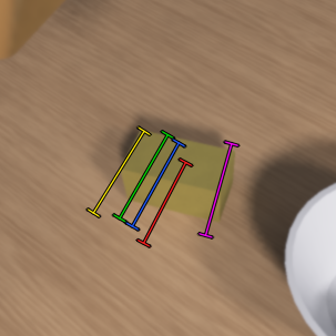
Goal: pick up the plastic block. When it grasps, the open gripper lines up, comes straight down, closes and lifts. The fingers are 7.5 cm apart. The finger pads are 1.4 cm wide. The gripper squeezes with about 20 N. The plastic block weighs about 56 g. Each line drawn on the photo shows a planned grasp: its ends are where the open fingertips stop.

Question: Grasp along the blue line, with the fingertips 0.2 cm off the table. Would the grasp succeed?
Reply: Yes.
